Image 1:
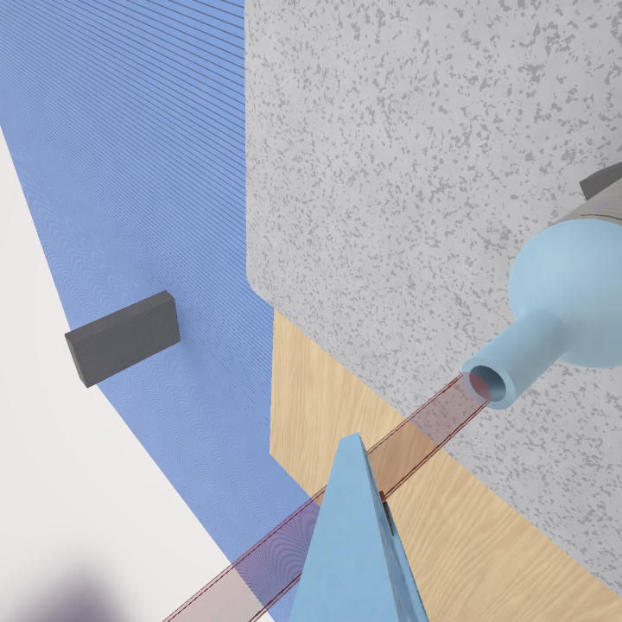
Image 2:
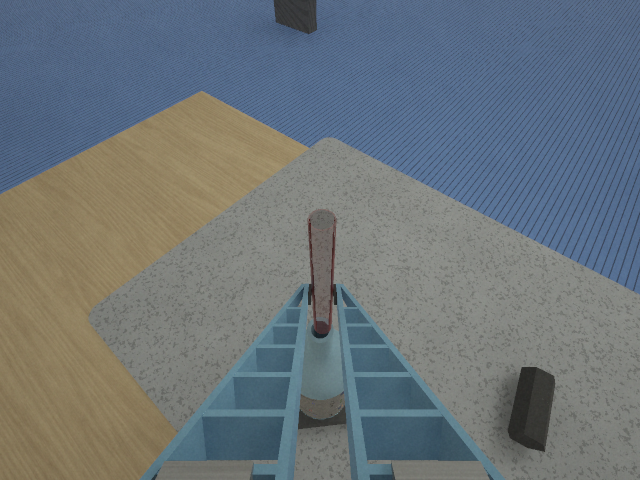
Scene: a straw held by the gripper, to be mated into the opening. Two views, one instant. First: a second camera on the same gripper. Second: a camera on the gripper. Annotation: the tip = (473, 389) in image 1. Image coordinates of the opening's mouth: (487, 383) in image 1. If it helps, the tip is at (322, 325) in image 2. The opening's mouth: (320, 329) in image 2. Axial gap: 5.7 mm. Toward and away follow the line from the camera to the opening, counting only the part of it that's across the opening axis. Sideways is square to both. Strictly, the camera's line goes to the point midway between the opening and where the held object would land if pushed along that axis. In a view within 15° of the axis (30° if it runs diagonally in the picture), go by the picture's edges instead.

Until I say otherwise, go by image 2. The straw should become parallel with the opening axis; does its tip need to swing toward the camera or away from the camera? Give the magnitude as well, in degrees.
0 degrees
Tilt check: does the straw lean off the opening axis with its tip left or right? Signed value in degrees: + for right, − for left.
0
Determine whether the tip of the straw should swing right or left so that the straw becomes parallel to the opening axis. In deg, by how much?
0 degrees
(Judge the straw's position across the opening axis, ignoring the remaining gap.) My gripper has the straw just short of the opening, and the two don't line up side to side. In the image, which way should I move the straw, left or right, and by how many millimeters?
Left, 1.5 mm
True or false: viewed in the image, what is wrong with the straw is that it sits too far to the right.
True
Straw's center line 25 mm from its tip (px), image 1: (414, 441)
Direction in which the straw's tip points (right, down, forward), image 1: [0.74, -0.41, 0.53]
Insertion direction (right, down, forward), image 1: [0.73, -0.41, 0.54]
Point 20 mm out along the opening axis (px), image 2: (320, 315)
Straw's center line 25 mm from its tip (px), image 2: (322, 306)
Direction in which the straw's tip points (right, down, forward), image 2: [0.00, 0.61, 0.79]
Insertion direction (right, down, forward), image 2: [0.00, 0.60, 0.80]
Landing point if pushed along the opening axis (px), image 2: (322, 329)
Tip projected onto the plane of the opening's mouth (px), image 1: (485, 378)
